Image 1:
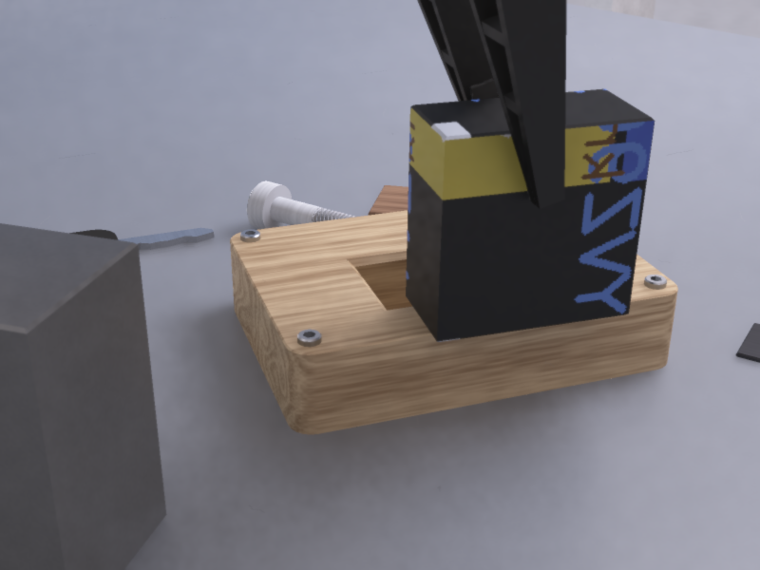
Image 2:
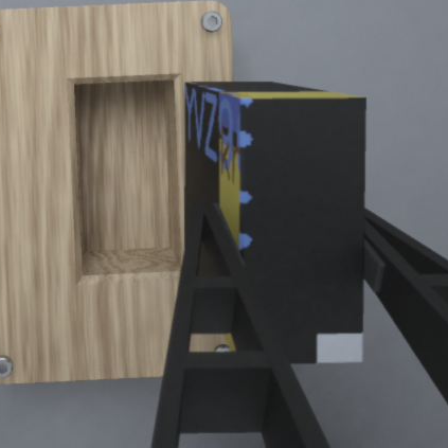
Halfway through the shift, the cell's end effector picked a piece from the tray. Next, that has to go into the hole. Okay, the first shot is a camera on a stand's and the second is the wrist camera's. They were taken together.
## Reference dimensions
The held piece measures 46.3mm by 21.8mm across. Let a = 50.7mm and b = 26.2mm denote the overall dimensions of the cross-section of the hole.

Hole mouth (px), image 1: (466, 268)
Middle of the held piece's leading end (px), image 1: (515, 306)
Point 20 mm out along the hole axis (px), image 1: (470, 194)
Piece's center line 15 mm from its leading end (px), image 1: (520, 248)
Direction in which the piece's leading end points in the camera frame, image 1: [-0.01, 0.89, 0.46]
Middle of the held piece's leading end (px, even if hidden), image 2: (226, 171)
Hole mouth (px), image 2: (128, 179)
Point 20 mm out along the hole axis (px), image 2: (136, 201)
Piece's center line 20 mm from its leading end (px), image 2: (251, 191)
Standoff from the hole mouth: 1 mm
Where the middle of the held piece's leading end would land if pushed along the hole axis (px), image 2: (224, 170)
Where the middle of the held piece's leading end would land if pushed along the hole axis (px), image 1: (515, 312)

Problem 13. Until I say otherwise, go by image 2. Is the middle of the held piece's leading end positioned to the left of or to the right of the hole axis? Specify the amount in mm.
25 mm right

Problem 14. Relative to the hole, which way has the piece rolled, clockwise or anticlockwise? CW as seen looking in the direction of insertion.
Clockwise

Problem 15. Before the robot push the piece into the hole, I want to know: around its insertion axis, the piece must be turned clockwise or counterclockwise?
Counterclockwise

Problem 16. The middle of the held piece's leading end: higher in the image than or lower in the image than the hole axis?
Higher

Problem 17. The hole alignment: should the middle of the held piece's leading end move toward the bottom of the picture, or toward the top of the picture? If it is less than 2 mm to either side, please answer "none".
Down

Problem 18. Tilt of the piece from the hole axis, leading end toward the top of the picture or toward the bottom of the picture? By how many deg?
0 deg

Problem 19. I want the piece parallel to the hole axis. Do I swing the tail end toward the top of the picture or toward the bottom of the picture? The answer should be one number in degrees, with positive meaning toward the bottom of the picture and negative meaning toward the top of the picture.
0
